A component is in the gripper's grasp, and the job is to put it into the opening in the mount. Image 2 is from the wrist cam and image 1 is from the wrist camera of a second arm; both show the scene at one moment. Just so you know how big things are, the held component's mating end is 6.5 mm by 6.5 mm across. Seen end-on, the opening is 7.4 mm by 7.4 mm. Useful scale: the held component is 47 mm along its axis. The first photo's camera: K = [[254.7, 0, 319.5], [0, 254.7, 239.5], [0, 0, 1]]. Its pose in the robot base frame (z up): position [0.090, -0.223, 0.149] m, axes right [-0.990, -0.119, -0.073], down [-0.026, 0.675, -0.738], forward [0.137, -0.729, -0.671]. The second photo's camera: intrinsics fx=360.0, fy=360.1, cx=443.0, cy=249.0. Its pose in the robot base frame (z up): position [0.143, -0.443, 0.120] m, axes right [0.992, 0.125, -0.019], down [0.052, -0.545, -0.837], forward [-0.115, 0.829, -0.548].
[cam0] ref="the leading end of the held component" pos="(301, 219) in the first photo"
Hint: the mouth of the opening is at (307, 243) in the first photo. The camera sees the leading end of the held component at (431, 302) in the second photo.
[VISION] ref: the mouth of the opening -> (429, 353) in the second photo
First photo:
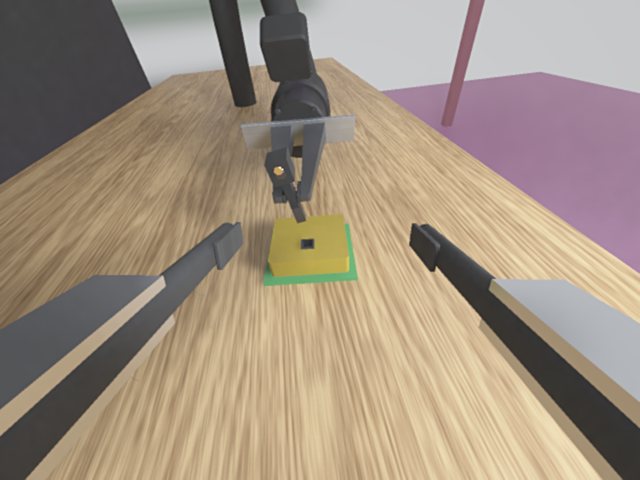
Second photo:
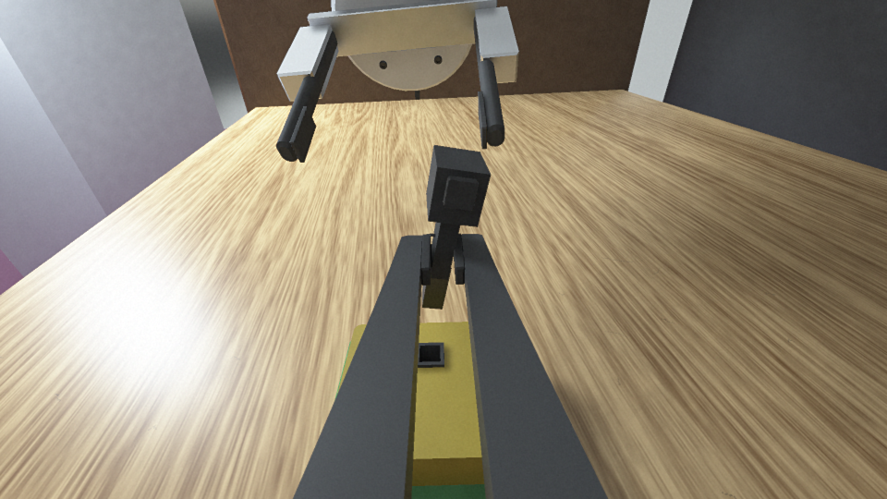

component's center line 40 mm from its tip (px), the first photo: (280, 167)
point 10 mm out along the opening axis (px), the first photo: (306, 233)
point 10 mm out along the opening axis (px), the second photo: (428, 333)
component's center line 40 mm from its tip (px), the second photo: (455, 185)
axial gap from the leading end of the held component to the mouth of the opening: 23 mm
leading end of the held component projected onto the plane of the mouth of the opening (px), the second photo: (434, 351)
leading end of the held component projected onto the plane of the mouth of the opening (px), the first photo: (305, 244)
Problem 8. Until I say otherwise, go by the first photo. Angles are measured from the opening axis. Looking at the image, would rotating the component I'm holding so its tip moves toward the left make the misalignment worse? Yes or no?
No
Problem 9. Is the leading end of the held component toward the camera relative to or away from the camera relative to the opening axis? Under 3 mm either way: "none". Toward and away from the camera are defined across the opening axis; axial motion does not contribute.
none
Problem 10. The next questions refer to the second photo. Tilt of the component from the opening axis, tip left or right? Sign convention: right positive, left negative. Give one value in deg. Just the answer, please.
-10.8
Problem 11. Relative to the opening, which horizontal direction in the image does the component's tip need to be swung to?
Right
